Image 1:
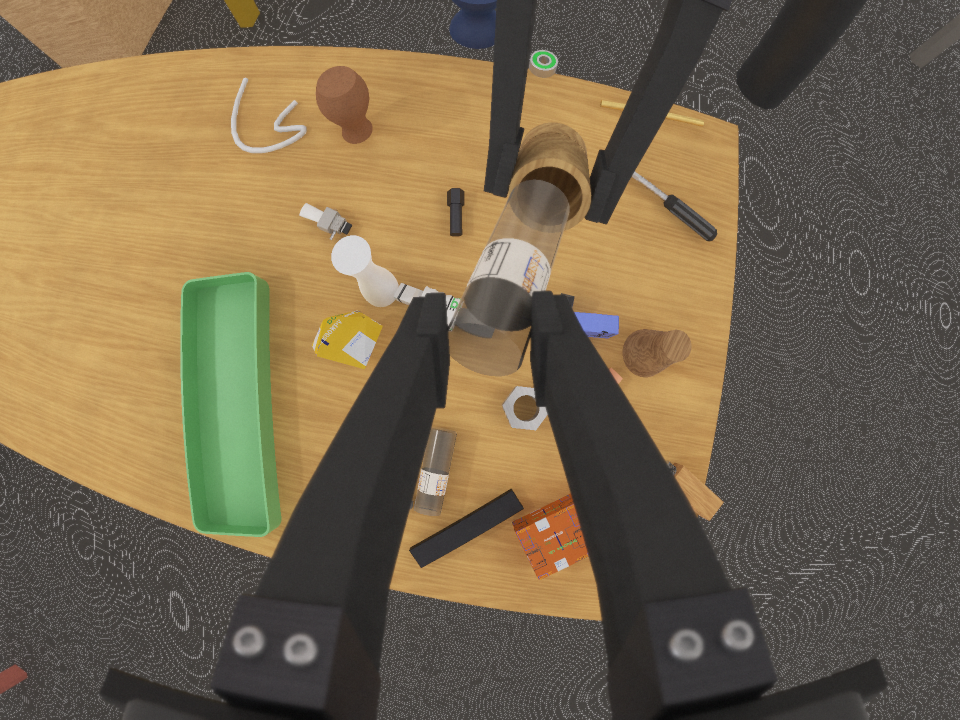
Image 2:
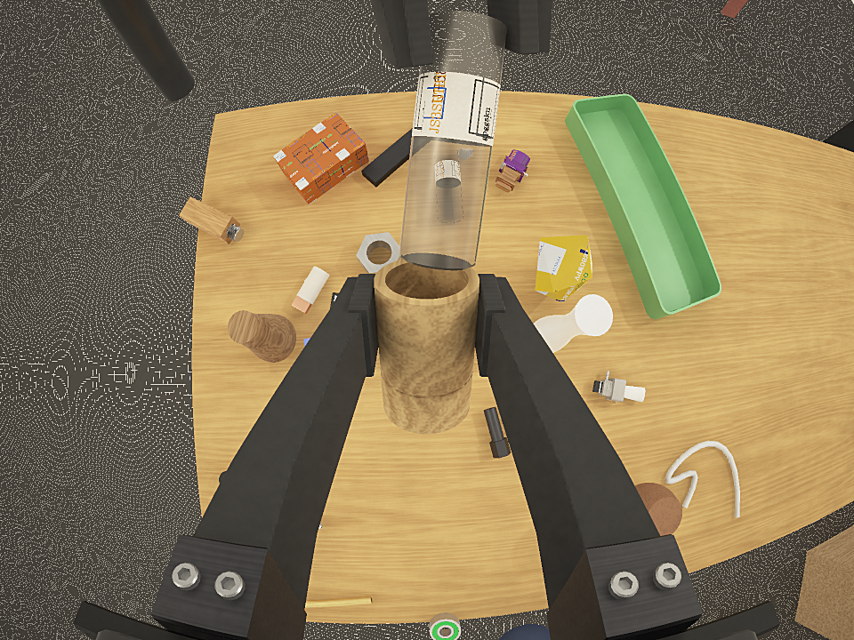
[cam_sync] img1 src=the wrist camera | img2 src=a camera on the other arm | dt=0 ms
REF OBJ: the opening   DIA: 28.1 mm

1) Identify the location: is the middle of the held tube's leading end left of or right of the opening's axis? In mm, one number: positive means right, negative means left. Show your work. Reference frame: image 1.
Tip at [539, 204], opening at [549, 196]
Gap along the axis ≈ 5.3 mm
Pushed straight in, it lands at [540, 199]
Its miss has a component of 9.1 px left
Scale that way ≈ 2.33 px/mm
Offset = 9.1 / 2.33 = 3.9 mm
Final answer: -3.9
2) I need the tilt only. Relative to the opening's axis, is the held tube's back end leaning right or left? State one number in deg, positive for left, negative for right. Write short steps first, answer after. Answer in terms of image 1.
Tip at [539, 204]
50 mm back along its center line: [508, 284]
If it were straight, that would be at [531, 266]
The difference has a component of 21.2 px left
At about 2.91 px/mm, that's 21.2 / 2.91 = 7.3 mm
Its back end leans asin(7.3 / 50) = 8° that way, so its tip points right
Final answer: 8
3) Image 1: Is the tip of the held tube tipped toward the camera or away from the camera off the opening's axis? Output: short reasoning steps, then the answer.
If it were straight, the held tube would be seen about 25° from end-on
It's seen about 37° from end-on
Its back end leans 37 - 25 = 12° away from the camera, so its tip points toward the camera
Final answer: Toward
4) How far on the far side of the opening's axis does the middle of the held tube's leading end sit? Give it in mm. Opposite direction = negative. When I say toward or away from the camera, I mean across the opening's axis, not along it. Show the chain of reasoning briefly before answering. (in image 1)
Image 1: tip at [539, 204], opening at [549, 196]
Image 2: tip at [437, 261], opening at [426, 278]
Let g be the gap along the axis, d the offset away from image 1's camera, and s the offset to the right in image 1
s ≈ -3.9 mm
In image 1 it looks 3.7 mm out along the axis: 0.41 g + 0.91 d + 0.02 s = 3.7
In image 2 it looks 5.8 mm out along the axis: 0.89 g + 0.46 d - 0.07 s = 5.8
Solving: g = 5.3 mm, d = 1.8 mm
Final answer: 1.8
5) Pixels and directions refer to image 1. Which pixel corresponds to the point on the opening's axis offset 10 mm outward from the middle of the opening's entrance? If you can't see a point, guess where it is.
[548, 206]
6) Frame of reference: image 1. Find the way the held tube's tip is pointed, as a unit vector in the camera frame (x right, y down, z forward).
[0.30, -0.78, 0.55]
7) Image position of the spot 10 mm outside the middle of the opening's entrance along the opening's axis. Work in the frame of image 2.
[426, 251]
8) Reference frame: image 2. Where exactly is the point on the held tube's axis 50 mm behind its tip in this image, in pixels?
[455, 111]
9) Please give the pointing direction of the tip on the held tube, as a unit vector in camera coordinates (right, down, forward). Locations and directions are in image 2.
[-0.11, 0.93, 0.35]
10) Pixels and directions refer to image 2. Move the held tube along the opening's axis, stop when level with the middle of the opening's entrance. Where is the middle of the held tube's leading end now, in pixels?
[437, 275]
